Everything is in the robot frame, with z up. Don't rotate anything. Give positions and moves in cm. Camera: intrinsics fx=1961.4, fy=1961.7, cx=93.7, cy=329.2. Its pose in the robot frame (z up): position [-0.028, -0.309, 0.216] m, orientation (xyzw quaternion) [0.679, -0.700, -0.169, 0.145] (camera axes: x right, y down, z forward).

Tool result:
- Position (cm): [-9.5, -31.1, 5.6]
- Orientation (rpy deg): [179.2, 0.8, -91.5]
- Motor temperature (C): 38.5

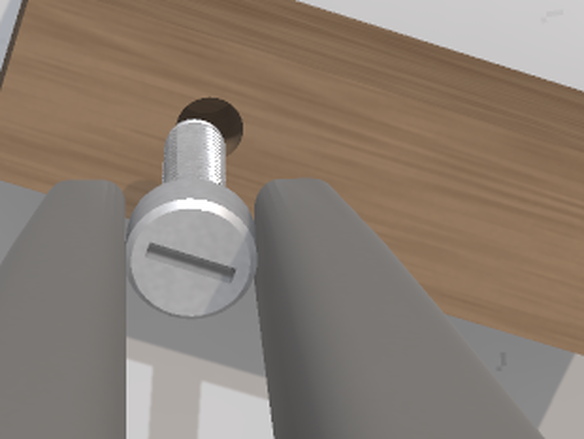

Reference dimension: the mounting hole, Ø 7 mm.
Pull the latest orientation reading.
[179.2, 0.8, -91.5]

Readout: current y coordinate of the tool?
-31.1

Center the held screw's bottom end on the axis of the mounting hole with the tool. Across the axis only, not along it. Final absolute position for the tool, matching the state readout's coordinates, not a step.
[-9.7, -31.3, 5.6]

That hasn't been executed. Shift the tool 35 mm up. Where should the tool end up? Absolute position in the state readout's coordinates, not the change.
[-9.5, -31.1, 9.1]
